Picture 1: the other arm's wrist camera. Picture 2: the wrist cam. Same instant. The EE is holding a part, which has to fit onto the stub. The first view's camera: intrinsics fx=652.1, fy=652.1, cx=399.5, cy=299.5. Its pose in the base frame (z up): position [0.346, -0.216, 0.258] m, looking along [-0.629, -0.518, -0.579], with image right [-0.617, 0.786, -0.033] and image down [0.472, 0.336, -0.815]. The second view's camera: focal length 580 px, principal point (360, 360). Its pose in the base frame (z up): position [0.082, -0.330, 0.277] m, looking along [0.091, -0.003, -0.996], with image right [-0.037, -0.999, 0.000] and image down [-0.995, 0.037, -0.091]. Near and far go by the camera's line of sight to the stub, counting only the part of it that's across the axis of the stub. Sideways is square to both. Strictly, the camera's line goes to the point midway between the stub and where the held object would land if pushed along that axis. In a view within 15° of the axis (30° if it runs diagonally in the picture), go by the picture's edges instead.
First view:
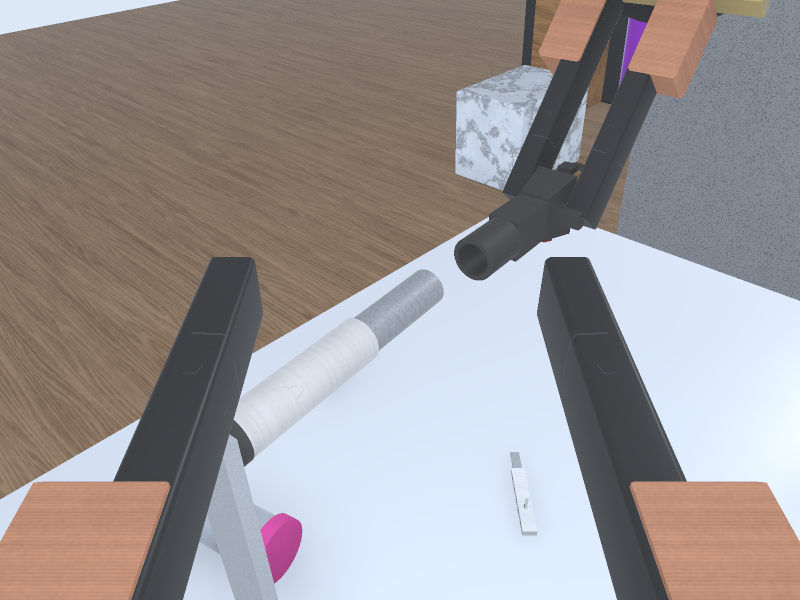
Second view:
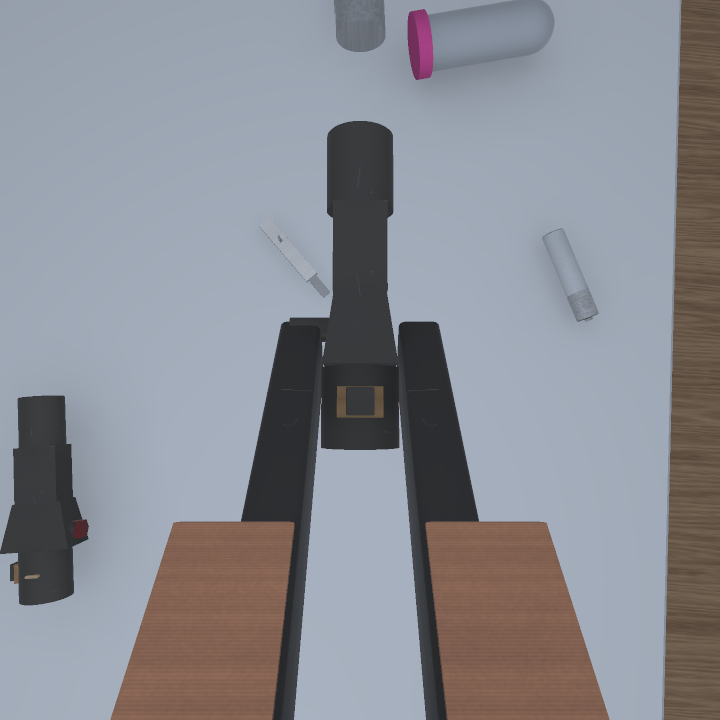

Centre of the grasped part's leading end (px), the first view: (472, 260)
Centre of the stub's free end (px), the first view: (428, 286)
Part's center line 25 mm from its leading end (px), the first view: (506, 234)
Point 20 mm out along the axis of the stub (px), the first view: (458, 262)
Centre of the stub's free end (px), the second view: (360, 36)
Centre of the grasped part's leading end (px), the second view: (360, 136)
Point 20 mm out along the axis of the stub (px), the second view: (363, 105)
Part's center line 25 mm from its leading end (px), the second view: (360, 223)
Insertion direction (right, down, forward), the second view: [-0.04, -1.00, 0.09]
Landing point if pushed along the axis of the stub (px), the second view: (356, 42)
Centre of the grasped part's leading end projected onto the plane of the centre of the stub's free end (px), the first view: (431, 292)

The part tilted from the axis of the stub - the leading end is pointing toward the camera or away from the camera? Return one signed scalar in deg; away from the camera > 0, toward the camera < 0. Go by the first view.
1

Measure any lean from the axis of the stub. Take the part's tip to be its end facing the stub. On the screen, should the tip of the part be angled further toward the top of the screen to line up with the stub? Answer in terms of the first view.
No

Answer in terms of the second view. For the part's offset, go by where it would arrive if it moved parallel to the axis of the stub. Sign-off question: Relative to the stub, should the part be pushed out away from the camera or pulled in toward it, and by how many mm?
In toward the camera, 2.5 mm

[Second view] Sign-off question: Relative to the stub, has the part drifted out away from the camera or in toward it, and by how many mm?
Out away from the camera, 2.5 mm
